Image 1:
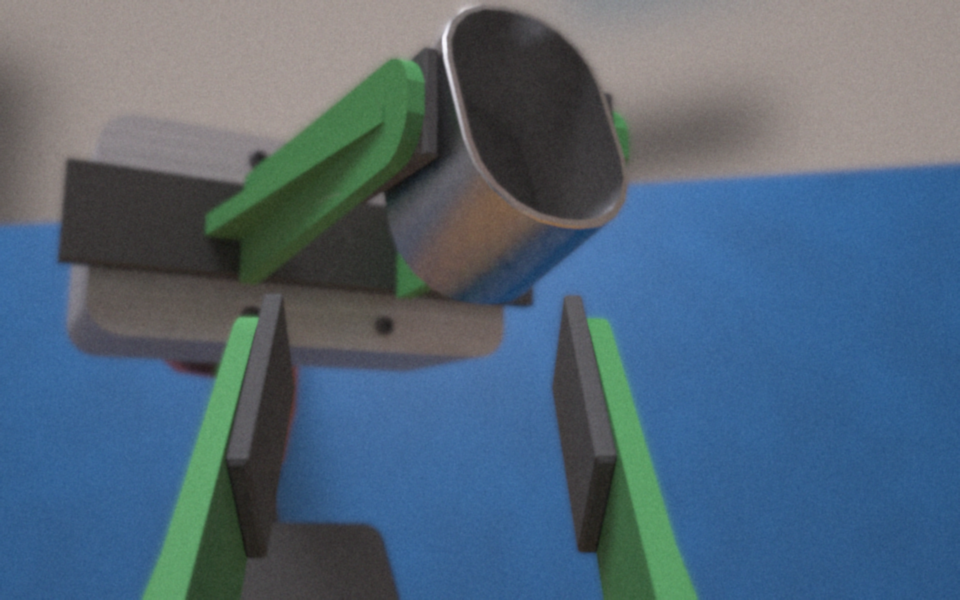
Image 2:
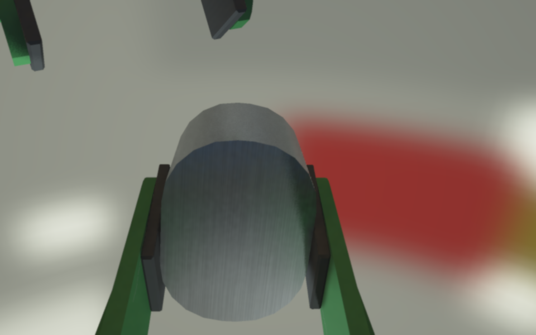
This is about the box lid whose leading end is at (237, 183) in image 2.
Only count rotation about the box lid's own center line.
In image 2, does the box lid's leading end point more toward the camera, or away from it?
away
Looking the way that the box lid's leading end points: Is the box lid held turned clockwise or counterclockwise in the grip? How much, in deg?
clockwise, 4°
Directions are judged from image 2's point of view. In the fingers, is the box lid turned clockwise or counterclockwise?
clockwise
